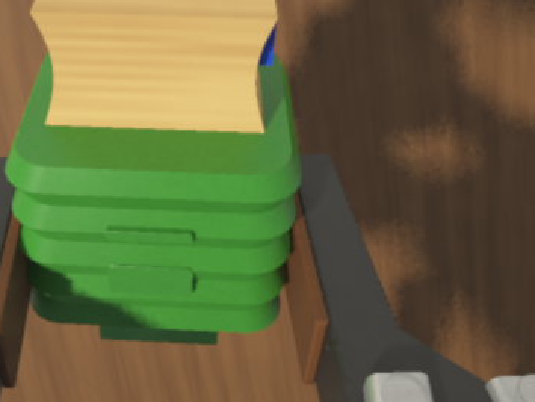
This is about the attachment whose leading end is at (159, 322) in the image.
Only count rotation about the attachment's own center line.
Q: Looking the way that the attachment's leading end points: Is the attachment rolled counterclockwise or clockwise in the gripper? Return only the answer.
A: clockwise
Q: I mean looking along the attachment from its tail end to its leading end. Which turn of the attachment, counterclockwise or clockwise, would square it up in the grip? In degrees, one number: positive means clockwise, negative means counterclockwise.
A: -4
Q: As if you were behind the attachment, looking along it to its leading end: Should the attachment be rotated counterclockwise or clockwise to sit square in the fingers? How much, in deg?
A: 4° counterclockwise
